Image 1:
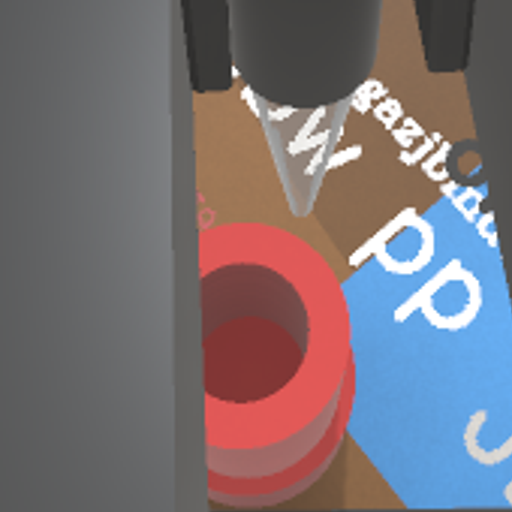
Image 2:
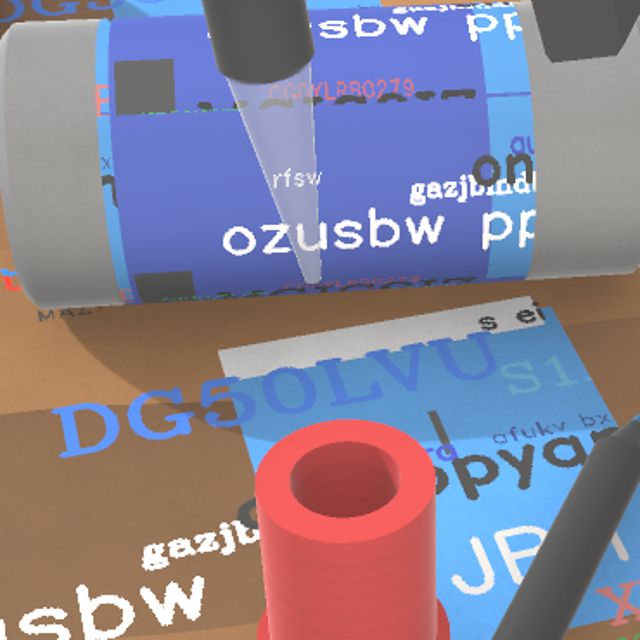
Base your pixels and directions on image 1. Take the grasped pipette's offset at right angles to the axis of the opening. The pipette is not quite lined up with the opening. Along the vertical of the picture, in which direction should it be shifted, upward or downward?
Downward
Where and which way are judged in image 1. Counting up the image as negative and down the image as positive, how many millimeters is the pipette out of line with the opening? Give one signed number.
-6.4 mm
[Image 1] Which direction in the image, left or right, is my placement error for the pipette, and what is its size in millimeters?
Right, 6.2 mm
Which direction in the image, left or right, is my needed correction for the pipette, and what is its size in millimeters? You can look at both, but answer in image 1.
Left, 6.2 mm
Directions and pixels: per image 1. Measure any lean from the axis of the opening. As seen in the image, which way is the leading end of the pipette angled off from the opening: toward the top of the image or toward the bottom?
bottom
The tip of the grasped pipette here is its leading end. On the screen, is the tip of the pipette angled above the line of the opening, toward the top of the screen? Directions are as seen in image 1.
No
